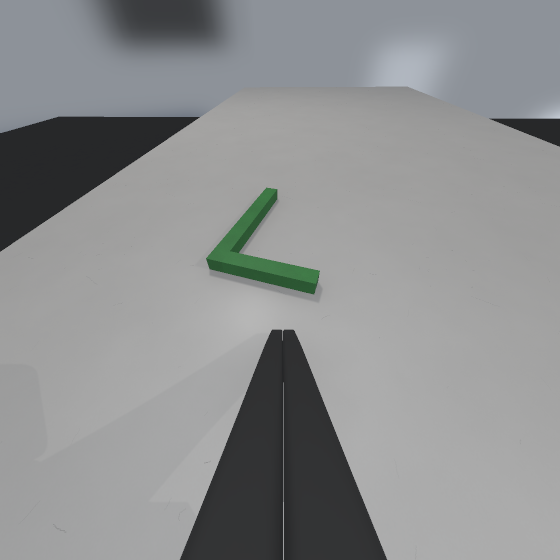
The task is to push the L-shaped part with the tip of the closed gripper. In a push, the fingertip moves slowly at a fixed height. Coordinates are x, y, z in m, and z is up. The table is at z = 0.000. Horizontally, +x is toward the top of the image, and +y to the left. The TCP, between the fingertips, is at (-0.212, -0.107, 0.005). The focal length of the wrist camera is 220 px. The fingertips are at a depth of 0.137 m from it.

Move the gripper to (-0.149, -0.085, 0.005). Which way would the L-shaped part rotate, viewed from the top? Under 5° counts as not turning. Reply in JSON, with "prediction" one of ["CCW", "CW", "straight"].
{"prediction": "straight"}

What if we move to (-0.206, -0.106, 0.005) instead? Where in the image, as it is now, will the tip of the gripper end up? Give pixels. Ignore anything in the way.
(282, 328)

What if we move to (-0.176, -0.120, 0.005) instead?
(300, 291)

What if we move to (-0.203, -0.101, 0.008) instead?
(273, 321)

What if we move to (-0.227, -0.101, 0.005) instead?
(272, 360)

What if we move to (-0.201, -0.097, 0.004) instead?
(267, 322)
